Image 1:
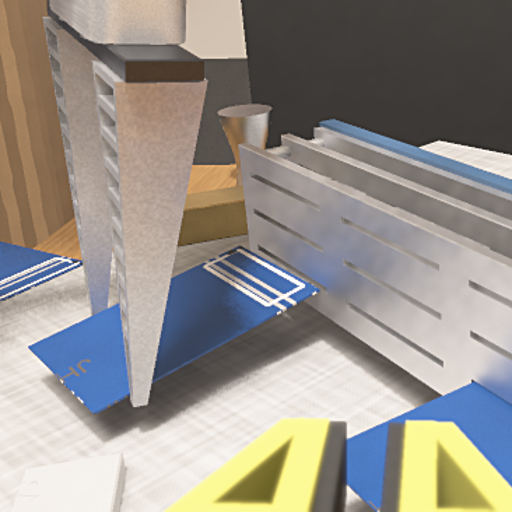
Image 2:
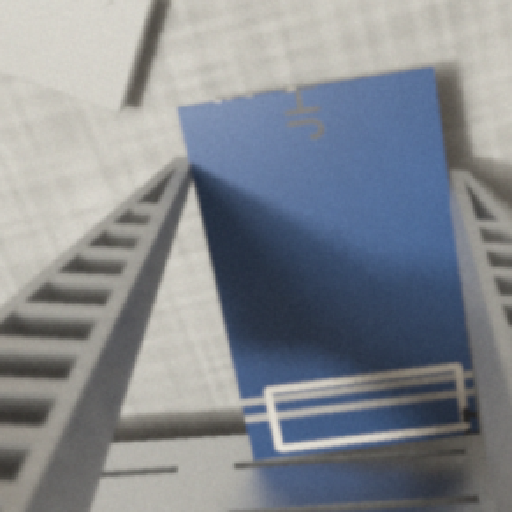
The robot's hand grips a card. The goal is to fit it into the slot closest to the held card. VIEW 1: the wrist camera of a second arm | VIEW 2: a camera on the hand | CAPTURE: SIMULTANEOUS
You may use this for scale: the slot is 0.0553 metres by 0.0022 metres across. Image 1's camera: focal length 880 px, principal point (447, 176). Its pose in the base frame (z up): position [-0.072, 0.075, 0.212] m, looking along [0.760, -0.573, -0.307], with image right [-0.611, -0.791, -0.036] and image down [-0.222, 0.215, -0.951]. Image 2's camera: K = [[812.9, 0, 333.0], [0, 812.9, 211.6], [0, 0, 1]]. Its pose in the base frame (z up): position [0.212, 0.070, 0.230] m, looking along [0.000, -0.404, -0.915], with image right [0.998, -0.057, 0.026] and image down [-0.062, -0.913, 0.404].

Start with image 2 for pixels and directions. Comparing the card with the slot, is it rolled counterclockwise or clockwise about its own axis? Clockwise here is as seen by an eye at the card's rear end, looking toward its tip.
Clockwise

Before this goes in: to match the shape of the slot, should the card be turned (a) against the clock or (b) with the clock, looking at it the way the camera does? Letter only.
a

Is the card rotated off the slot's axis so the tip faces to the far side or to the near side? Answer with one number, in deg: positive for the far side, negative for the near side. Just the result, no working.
-8

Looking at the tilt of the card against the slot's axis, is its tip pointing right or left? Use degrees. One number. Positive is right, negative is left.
6

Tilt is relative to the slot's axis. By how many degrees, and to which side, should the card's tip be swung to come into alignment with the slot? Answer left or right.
6 degrees, left
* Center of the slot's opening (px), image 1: (290, 267)
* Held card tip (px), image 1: (278, 266)
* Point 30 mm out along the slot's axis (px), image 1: (216, 290)
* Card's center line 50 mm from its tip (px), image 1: (159, 327)
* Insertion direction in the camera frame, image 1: [0.79, -0.22, 0.57]
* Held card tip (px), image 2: (365, 446)
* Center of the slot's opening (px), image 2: (350, 458)
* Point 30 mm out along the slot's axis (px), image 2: (343, 352)
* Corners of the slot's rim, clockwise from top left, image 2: (235, 462), (464, 448), (466, 454), (234, 469)
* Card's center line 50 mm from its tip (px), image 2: (331, 249)
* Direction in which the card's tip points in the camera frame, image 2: [0.16, 0.95, 0.28]
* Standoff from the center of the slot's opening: 3.1 mm
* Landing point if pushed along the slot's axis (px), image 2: (366, 457)
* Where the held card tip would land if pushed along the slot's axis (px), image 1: (285, 264)

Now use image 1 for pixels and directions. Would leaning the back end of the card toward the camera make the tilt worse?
Yes
